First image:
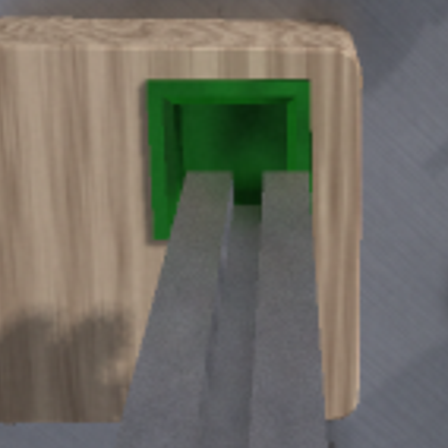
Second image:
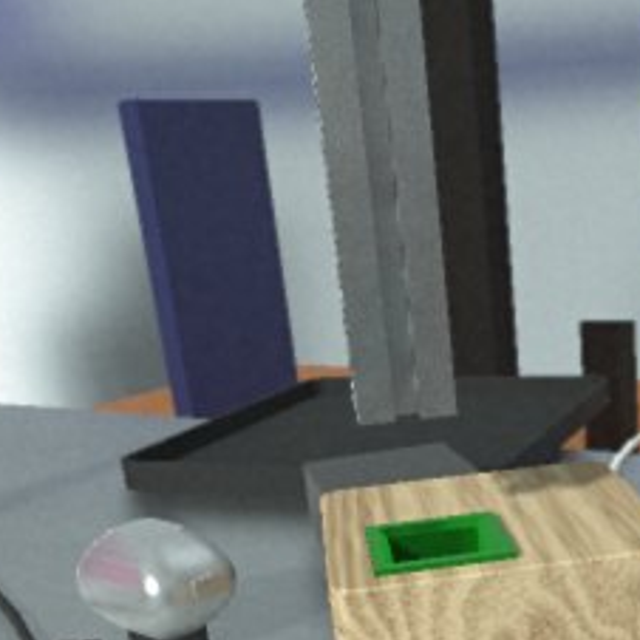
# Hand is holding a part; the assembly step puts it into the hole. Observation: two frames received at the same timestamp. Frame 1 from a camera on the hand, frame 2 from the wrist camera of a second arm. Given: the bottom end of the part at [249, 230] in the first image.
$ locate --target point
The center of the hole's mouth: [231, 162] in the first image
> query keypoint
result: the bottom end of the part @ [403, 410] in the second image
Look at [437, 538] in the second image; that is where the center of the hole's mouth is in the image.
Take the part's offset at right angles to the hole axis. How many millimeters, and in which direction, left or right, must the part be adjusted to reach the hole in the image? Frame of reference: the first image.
3.7 mm, left

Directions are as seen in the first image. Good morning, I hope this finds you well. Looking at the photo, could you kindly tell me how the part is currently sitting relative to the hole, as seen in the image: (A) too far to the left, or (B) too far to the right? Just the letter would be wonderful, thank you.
B

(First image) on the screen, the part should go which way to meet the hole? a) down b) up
b
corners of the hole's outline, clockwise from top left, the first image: [172, 105], [286, 106], [287, 216], [177, 216]
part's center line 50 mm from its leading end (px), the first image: [241, 329]
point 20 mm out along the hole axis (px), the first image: [227, 188]
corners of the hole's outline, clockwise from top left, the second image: [386, 530], [476, 518], [492, 547], [394, 560]
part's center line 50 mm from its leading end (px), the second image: [376, 157]
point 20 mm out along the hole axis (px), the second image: [428, 448]
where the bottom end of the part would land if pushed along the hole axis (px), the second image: [417, 533]
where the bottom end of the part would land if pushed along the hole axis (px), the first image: [252, 190]
